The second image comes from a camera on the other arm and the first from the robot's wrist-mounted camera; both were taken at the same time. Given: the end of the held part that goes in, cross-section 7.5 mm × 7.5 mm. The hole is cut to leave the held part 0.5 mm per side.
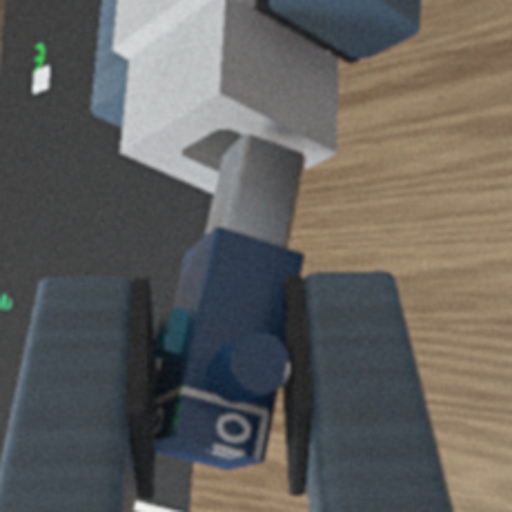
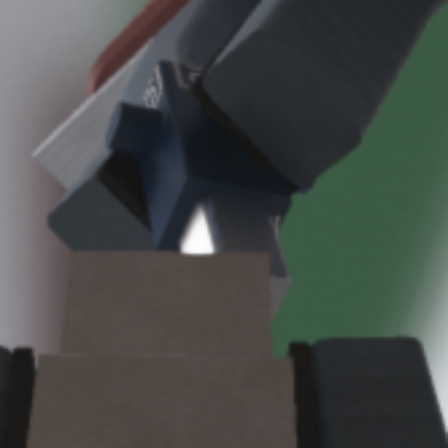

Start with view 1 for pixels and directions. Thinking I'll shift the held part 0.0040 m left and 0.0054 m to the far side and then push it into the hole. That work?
Not yet. Swing the held part's rear end 9° right and 5° to the near side, pivoting on its leading end. Twist it 20° clockwise, as seen from its rear end. Then make that move, and push it straight in.
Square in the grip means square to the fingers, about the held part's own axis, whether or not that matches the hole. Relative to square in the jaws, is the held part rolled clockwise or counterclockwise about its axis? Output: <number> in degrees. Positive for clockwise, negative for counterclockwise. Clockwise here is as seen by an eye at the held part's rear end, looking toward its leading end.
20
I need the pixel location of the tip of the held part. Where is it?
(264, 154)
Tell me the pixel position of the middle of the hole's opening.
(227, 153)
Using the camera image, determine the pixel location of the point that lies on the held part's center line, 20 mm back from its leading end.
(227, 330)
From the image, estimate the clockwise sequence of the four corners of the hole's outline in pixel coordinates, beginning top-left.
(175, 152), (223, 125), (280, 153), (231, 178)
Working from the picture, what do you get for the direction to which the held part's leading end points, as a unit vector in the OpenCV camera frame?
[0.20, -0.94, 0.28]
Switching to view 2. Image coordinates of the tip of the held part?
(243, 301)
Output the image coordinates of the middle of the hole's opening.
(170, 321)
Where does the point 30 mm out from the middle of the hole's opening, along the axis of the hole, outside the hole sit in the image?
(178, 120)
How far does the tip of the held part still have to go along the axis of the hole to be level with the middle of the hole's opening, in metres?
0.0031 m
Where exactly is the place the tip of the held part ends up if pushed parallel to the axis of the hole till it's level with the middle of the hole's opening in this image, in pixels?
(244, 325)
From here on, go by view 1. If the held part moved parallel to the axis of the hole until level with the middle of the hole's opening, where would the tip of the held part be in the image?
(265, 129)
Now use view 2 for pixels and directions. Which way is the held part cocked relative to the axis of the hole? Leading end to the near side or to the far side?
near side
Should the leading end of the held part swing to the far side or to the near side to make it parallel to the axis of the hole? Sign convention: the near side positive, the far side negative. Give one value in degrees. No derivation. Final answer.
-4
